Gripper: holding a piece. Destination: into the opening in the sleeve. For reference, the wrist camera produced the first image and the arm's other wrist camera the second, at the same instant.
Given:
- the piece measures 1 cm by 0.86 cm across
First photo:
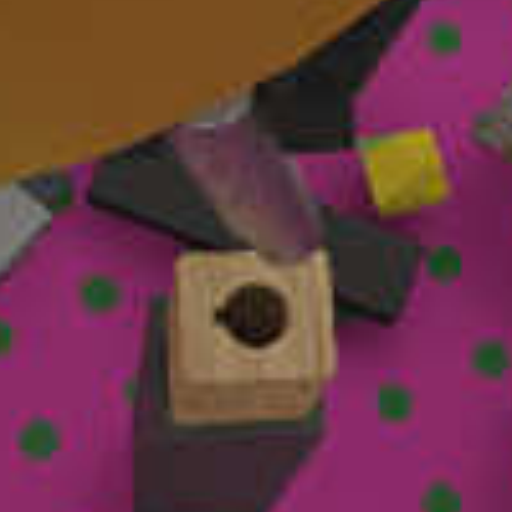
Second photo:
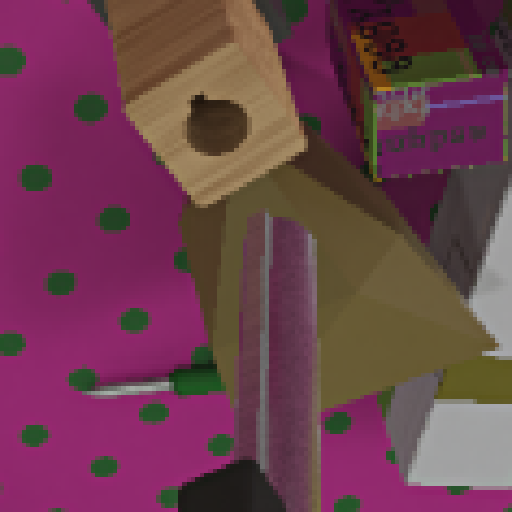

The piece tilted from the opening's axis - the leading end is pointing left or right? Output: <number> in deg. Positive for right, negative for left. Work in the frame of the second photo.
8
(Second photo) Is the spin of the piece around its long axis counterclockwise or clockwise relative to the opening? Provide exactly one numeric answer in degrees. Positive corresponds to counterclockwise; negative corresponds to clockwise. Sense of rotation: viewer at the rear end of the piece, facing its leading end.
-2
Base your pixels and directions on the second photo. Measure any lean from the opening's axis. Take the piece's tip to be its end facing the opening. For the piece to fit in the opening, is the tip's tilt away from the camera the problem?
Yes
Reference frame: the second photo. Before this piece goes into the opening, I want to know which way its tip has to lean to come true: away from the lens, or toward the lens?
Toward the lens
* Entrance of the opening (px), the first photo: (256, 315)
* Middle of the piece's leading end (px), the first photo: (285, 232)
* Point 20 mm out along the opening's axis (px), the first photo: (270, 278)
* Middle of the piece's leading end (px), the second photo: (279, 248)
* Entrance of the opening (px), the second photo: (217, 127)
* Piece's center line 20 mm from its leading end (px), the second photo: (278, 340)
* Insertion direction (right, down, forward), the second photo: [-0.12, -0.60, 0.79]
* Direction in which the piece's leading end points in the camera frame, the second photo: [0.05, -0.50, 0.86]
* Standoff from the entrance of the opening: 28 mm
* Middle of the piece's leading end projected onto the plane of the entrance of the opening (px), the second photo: (243, 120)
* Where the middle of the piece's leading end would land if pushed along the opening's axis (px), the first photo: (263, 289)
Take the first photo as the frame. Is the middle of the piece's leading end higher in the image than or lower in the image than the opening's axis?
Higher
